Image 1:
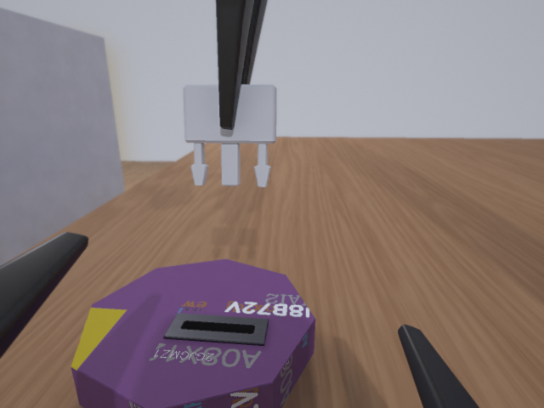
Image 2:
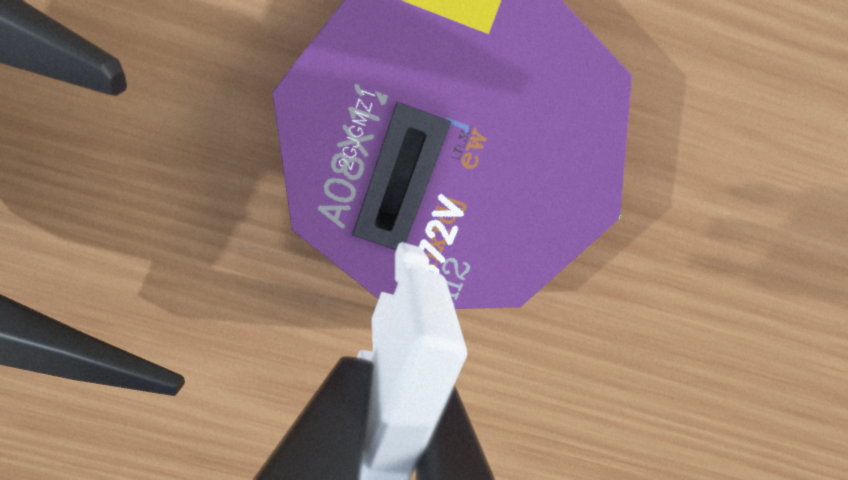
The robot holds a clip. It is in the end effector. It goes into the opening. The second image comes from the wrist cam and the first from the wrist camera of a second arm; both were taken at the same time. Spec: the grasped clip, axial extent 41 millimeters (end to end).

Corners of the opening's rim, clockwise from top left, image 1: (184, 320), (255, 325), (253, 334), (179, 329)
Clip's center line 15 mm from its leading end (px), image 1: (230, 149)
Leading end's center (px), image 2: (387, 307)
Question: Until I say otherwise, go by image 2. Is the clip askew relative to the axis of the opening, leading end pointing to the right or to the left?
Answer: Left
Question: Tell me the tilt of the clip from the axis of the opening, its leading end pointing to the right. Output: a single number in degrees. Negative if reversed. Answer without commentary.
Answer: -8
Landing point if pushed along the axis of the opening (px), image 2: (406, 207)
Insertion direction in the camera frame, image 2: [0.03, -0.36, 0.93]
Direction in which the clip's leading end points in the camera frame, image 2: [-0.10, -0.40, 0.91]
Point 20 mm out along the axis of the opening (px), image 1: (215, 290)
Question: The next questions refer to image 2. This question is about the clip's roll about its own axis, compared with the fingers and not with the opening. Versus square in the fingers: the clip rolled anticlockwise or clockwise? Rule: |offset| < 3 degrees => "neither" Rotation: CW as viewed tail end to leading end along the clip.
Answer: neither
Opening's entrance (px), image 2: (399, 181)
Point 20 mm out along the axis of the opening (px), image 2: (394, 199)
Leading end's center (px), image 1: (231, 185)
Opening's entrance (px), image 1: (218, 327)
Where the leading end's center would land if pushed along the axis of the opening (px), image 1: (236, 321)
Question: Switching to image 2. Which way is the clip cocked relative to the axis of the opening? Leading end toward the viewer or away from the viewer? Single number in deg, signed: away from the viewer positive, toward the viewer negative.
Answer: -1
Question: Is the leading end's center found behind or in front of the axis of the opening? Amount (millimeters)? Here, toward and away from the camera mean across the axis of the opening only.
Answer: 8.3 mm behind
